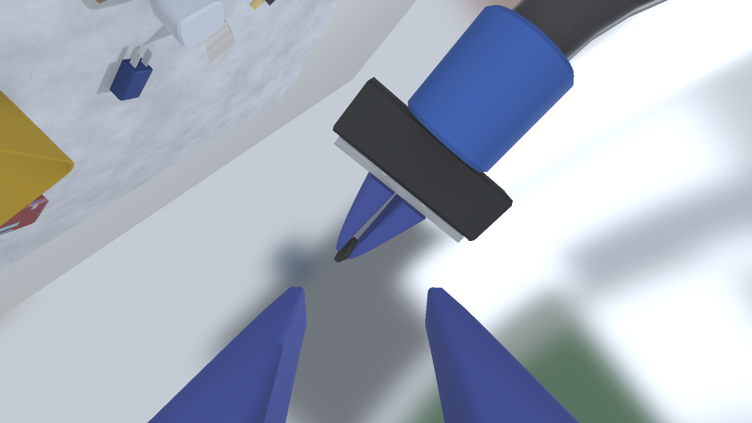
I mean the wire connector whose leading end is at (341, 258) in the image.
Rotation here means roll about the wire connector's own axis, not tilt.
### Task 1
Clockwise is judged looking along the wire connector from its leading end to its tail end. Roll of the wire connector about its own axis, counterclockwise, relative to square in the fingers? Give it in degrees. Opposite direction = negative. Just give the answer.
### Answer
-7
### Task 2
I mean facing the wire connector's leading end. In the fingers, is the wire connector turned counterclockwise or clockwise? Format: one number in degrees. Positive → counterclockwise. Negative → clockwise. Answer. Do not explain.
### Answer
-7
